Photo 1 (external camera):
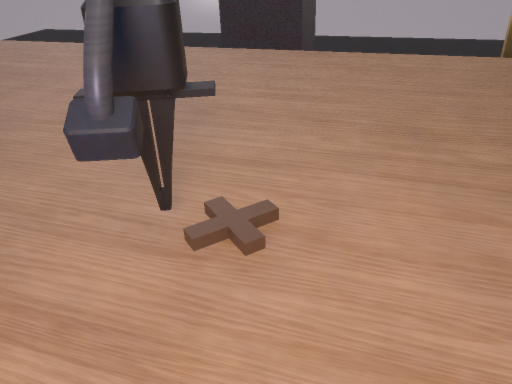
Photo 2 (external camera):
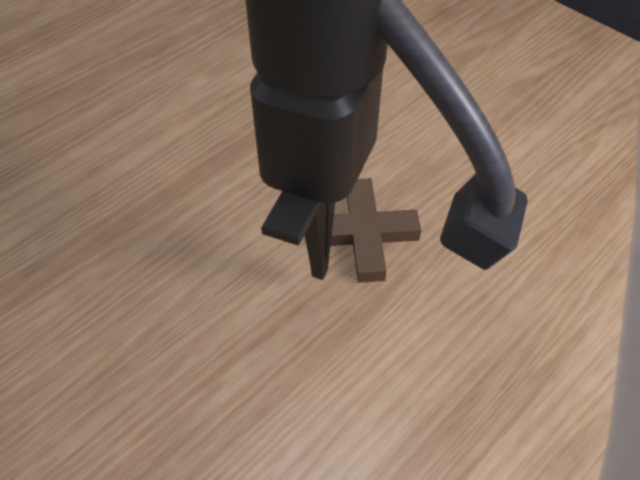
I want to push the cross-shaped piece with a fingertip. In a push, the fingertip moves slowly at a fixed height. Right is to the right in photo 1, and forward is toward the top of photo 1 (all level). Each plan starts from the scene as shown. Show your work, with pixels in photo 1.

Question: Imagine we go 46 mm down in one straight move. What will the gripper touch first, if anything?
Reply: Path of the gripper's tip: [166, 208] to [173, 252]
Height above the table: 18 mm to -27 mm
After 19 mm, a finger hits the table at [168, 229].
Answer: The table

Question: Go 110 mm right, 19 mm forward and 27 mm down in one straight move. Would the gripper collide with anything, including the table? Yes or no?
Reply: Path of the gripper's tip: [166, 208] to [298, 218]
Height above the table: 18 mm to -9 mm
After 33 mm, a finger hits the cross-shaped piece at [210, 208].
Answer: Yes

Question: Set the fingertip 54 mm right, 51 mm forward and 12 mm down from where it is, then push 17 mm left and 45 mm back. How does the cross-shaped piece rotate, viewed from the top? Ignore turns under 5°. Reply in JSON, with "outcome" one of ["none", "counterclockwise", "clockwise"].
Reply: Center of mass: [232, 223]
Path: [235, 188] to [212, 215]
Looking along the push, its line passes 21 mm right of the center of mass.
Pushing on the right turns it counterclockwise.
Answer: {"outcome": "counterclockwise"}
